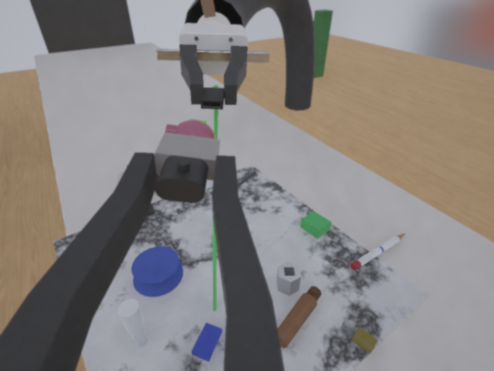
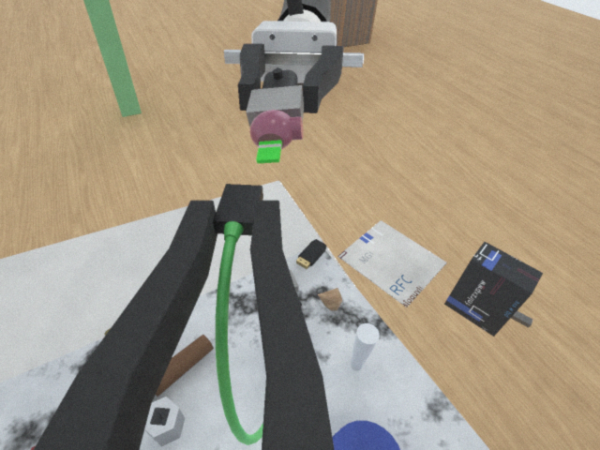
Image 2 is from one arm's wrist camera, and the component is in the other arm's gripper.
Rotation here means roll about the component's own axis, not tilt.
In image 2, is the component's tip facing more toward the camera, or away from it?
Toward
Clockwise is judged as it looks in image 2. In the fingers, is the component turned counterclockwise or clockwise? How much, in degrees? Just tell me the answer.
Counterclockwise, 7°
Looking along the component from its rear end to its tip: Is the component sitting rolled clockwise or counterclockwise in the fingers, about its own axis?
Clockwise
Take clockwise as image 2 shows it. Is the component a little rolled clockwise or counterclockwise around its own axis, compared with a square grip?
Counterclockwise
